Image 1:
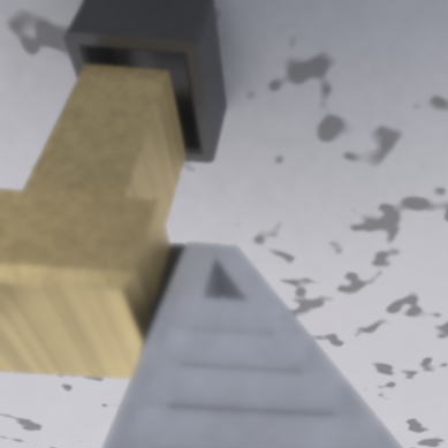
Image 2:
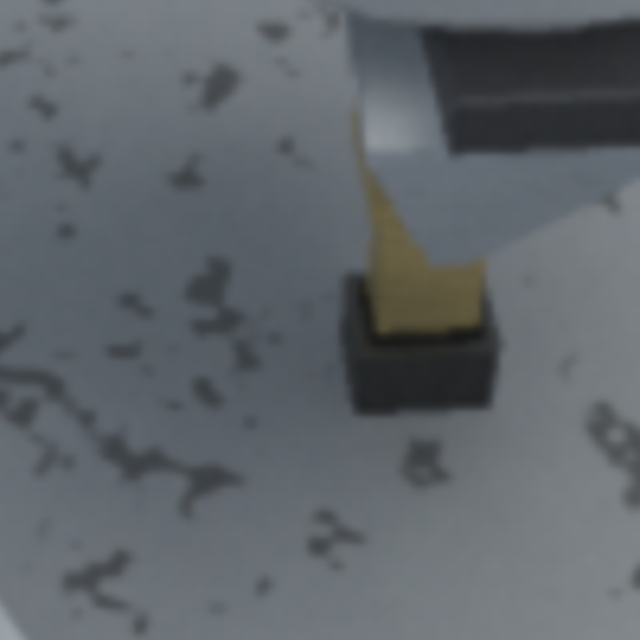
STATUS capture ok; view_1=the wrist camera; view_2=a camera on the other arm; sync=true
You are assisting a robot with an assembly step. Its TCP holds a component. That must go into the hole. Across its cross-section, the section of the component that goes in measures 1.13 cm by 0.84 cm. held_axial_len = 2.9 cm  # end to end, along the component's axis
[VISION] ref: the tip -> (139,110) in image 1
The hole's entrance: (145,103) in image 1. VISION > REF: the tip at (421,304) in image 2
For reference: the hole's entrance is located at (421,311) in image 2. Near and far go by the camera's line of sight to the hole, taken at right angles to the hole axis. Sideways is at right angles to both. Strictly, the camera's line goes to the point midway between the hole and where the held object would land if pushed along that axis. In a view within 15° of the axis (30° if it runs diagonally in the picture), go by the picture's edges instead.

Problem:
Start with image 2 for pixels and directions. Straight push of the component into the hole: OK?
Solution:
Yes. It's lined up and straight, so push it straight in.
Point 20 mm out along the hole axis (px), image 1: (95,242)
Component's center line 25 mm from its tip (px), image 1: (68,298)
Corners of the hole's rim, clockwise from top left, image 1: (83,48), (182,55), (199,151), (114,145)
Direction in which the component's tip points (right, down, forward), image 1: [0.02, -0.80, 0.60]
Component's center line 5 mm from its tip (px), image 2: (424,272)
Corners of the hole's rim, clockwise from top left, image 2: (359,282), (470,276), (485,340), (370,346)
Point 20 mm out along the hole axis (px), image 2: (435,181)
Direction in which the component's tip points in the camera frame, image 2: [-0.02, 0.71, 0.71]
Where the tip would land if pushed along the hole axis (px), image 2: (420,313)
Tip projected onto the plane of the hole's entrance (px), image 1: (142,102)
